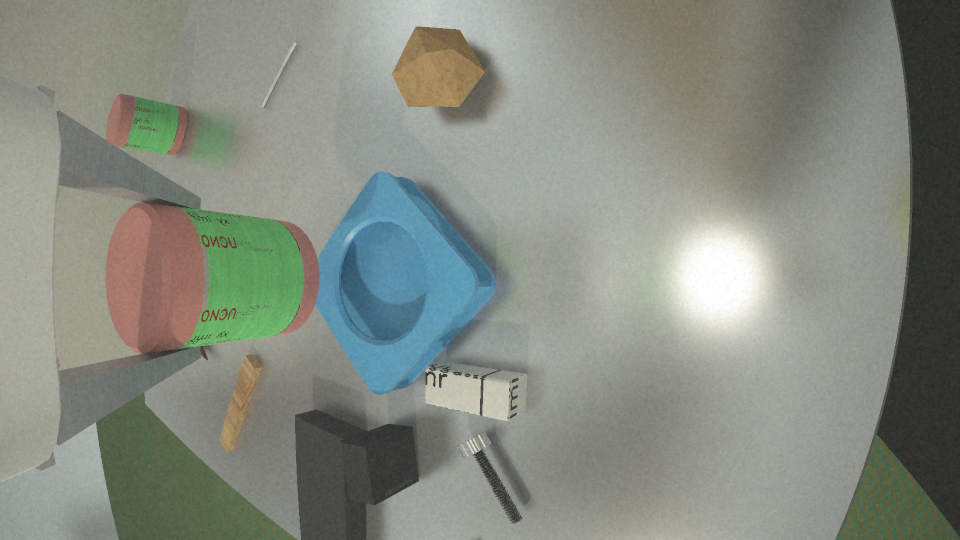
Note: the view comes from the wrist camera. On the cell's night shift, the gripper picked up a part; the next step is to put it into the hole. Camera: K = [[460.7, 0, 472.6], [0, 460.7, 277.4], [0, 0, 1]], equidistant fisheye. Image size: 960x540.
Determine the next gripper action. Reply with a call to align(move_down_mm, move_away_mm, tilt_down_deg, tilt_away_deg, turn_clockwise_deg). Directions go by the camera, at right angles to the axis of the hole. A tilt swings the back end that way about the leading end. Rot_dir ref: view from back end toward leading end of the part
align(1.7, -23.3, 0, 9, 0)
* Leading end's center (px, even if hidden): (280, 277)
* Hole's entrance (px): (376, 281)
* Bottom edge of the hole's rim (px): (377, 341)
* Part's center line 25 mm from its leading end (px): (237, 277)
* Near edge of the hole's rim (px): (424, 281)
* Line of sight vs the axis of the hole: 43°
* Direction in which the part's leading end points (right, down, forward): [0.36, 0.00, 0.93]
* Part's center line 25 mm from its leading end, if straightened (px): (231, 277)
